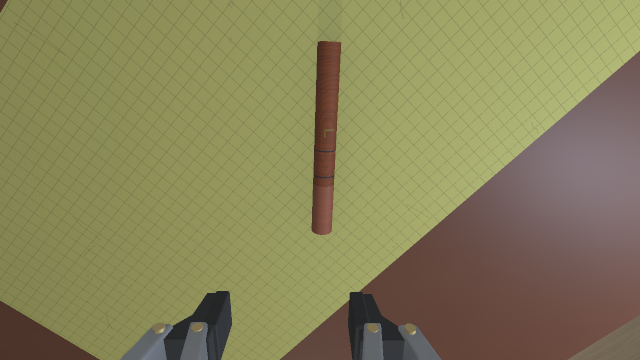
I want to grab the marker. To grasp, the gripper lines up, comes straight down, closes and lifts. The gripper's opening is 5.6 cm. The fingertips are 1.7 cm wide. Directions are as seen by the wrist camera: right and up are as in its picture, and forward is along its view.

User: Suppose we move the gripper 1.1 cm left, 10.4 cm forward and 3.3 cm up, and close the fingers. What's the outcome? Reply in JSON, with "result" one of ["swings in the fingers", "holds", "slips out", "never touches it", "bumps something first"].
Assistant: {"result": "bumps something first"}

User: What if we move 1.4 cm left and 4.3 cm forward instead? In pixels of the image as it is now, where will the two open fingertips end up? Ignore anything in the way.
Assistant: (227, 280) and (319, 281)
